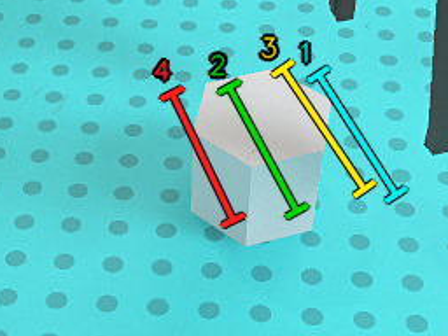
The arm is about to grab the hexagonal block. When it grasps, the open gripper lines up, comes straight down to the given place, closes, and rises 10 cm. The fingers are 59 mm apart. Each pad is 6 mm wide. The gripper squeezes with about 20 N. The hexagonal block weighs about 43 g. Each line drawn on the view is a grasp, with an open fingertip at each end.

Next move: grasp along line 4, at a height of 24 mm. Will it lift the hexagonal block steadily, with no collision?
No.
